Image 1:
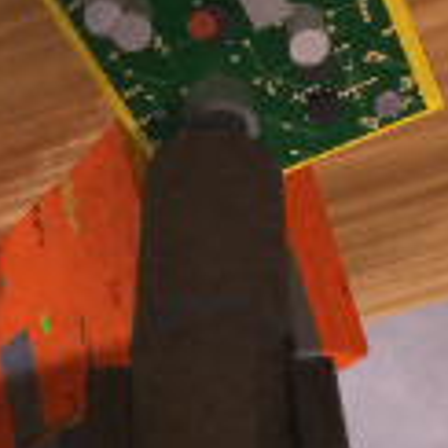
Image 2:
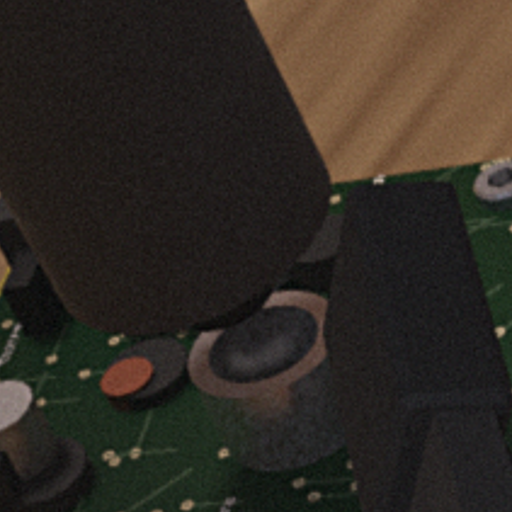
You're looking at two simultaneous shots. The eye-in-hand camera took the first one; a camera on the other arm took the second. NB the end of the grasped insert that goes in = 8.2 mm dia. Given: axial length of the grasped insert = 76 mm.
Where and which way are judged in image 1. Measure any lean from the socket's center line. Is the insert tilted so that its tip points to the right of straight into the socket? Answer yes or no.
yes
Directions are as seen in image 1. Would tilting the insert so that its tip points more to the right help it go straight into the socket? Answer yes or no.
no
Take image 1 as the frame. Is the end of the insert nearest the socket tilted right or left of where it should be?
right
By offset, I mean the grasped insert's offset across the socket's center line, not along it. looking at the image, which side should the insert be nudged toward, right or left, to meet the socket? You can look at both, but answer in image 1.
right
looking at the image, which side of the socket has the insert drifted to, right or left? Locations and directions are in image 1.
left
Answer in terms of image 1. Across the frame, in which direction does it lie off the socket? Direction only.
left
